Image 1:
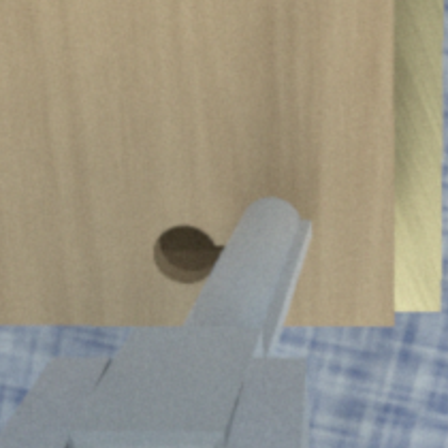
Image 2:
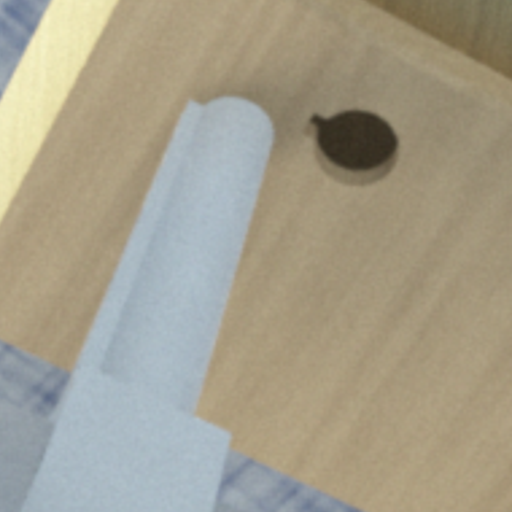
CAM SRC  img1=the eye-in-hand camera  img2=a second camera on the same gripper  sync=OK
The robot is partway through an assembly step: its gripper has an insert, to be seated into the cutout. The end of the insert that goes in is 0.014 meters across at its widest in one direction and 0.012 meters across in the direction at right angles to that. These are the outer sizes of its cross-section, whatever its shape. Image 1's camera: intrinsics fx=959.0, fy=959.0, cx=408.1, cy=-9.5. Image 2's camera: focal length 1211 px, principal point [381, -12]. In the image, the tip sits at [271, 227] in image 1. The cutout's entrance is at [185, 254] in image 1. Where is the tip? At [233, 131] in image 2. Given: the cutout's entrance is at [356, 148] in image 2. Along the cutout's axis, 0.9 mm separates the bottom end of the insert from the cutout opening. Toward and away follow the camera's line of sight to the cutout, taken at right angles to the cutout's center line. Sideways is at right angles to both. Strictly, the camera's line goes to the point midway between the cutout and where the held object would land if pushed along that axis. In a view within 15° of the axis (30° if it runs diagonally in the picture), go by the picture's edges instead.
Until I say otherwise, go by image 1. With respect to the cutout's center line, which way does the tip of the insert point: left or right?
right
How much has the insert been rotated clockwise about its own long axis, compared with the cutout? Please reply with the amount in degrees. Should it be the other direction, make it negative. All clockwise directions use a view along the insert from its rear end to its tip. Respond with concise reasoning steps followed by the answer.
Across its tip, its midline runs from [235, 226] to [306, 227]
Matched to the cutout, that would run from [235, 226] to [306, 227]
So it's rolled about 0°
Answer: 0
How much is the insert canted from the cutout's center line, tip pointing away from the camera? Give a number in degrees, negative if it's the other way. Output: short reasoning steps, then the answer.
If it were straight, the insert would be seen about 29° from end-on
It's seen about 22° from end-on
Its rear end leans 29 - 22 = 7° toward the camera, so its tip points away from the camera
Answer: 7
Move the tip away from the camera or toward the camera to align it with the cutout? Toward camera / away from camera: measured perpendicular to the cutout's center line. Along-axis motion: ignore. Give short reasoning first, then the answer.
Image 1: tip at [271, 227], cutout at [185, 254]
Image 2: tip at [233, 131], cutout at [356, 148]
Let g be the gap along the axis, d the offset away from image 1's camera, and s the offset to the right in image 1
s ≈ 13.7 mm
In image 1 it looks -10.8 mm out along the axis: 0.52 g + 0.85 d - 0.06 s = -10.8
In image 2 it looks -0.7 mm out along the axis: 0.46 g - 0.62 d - 0.64 s = -0.7
Solving: g = 0.9 mm, d = -12.3 mm
Answer: away
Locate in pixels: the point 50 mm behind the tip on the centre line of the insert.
[216, 350]
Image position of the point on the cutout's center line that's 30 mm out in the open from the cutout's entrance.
[144, 344]
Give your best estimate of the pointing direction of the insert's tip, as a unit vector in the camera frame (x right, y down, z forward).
[0.01, -0.11, 0.99]
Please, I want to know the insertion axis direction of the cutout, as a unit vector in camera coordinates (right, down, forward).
[0.00, -0.23, 0.97]
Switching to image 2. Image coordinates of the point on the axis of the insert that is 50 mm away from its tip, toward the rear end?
[148, 377]
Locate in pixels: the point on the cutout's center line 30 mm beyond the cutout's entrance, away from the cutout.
[346, 257]
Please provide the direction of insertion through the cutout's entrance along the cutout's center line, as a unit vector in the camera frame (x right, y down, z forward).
[0.02, -0.34, 0.94]
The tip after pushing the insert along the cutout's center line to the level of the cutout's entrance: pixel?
[234, 129]
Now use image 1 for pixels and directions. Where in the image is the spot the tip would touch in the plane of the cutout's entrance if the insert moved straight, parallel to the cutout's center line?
[271, 224]
